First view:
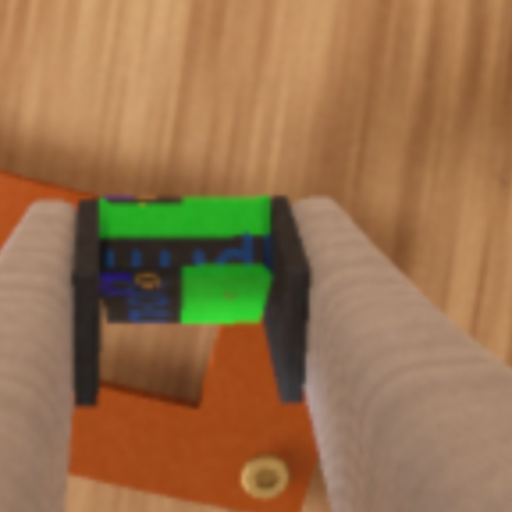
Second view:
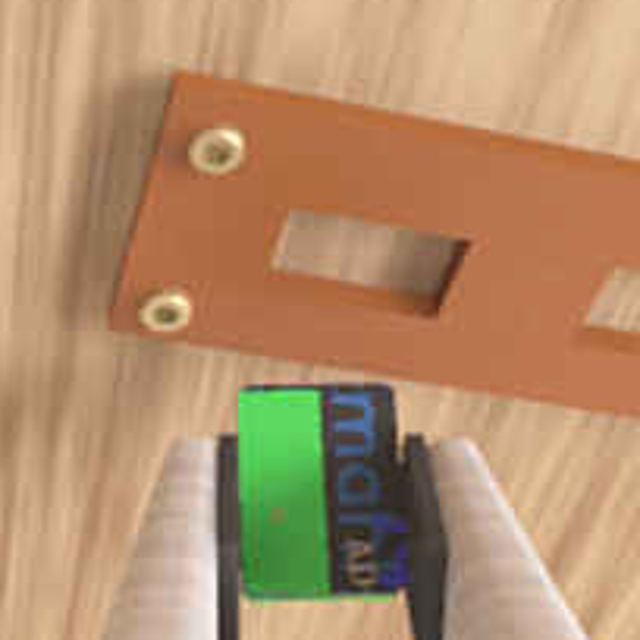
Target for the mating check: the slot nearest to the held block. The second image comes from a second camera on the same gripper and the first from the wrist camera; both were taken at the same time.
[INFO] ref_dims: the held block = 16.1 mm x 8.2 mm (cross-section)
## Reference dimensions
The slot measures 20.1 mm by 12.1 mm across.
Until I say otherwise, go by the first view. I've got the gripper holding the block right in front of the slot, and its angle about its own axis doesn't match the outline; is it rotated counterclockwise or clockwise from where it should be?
It's rotated 14° counterclockwise from where it should be.
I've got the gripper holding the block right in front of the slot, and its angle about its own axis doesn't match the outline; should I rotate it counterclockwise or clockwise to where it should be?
Rotate it 14° clockwise.
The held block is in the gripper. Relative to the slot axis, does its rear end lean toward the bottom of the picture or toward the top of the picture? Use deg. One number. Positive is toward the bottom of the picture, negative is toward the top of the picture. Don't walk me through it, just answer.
-26
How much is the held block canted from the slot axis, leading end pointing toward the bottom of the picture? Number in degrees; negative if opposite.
+26
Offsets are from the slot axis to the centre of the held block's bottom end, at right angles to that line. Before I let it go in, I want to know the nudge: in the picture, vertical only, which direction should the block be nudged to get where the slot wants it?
Down
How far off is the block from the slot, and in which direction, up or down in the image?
8.7 mm up
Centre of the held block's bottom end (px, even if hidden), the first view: (182, 289)
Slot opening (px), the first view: (128, 344)
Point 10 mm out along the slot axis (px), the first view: (127, 365)
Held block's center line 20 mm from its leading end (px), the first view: (185, 235)
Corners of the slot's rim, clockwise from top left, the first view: (57, 275), (225, 315), (199, 410), (31, 370)
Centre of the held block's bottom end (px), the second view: (313, 392)
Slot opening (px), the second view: (365, 265)
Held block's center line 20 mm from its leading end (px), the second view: (324, 594)
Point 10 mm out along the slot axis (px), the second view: (375, 334)
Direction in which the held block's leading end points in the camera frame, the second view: [-0.03, -0.88, 0.48]
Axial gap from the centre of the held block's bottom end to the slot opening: 9.9 mm
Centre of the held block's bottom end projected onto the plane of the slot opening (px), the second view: (307, 323)
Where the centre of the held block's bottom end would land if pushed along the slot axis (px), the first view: (180, 273)
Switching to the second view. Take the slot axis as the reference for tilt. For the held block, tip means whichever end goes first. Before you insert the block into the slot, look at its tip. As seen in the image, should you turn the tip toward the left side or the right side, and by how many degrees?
The left side, 2 degrees
